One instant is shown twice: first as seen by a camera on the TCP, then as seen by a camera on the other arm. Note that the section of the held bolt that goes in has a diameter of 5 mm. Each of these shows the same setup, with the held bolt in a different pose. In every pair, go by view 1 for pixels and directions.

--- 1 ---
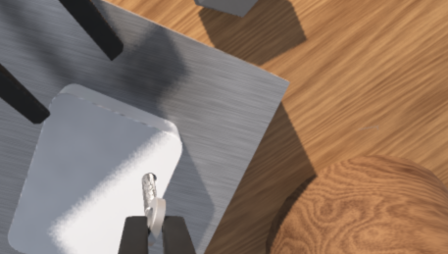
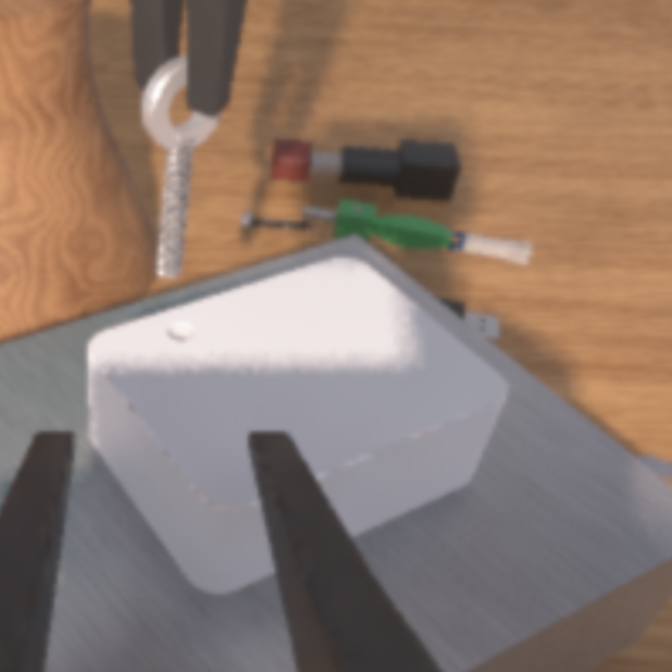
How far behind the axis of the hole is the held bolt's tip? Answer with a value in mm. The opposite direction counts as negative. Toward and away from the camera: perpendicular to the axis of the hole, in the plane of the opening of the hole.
-7.1
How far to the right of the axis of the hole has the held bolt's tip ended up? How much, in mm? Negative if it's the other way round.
-0.8
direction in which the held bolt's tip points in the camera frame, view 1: [-0.04, -0.48, 0.87]

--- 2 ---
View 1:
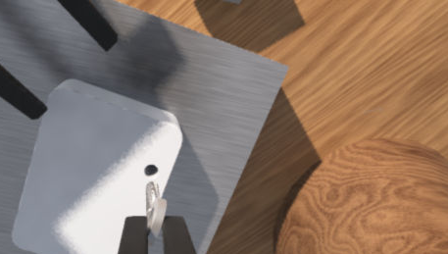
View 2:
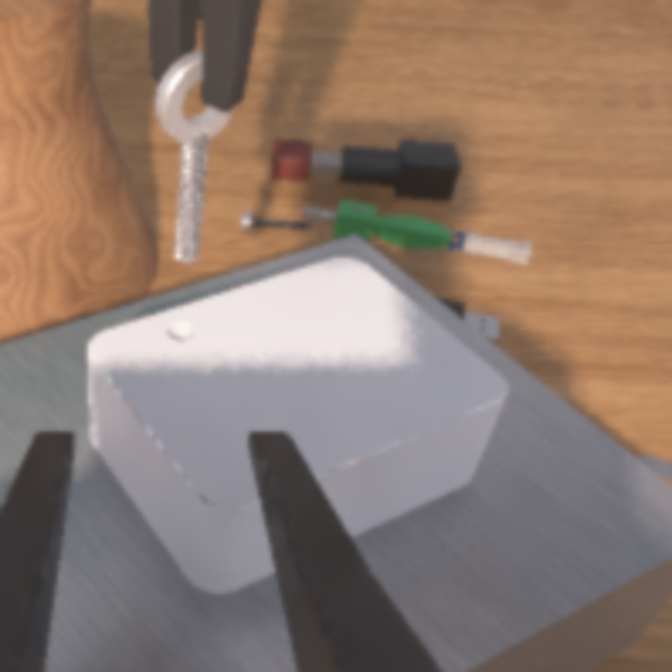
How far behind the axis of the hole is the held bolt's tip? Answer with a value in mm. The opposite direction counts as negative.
0.0
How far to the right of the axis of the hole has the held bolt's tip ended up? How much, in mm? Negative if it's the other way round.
0.0
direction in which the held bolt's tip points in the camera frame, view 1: [0.00, -0.40, 0.92]

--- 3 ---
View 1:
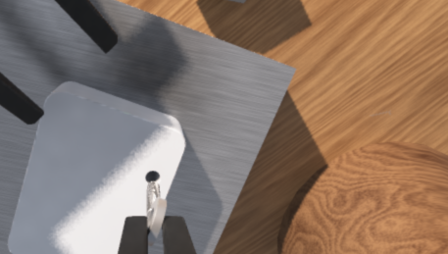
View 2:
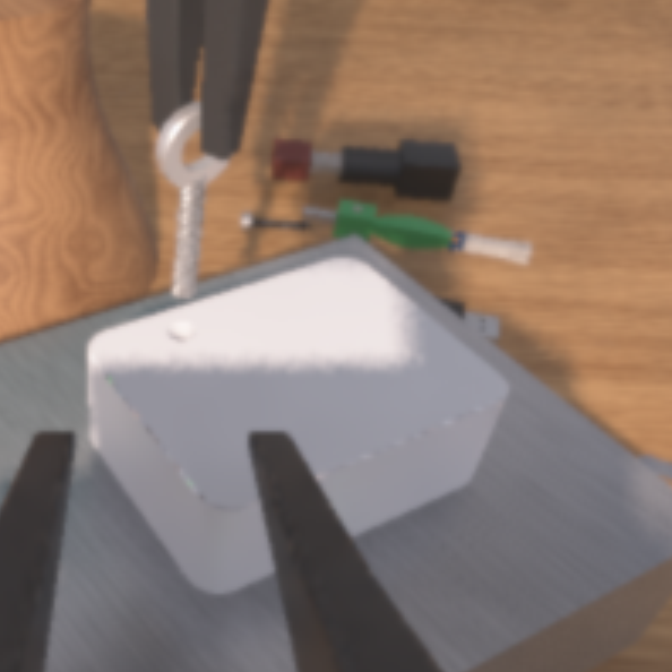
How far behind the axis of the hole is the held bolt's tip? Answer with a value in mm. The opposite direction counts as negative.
0.1
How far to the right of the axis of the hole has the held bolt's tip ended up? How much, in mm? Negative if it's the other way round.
0.0
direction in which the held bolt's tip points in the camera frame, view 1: [0.01, -0.40, 0.92]
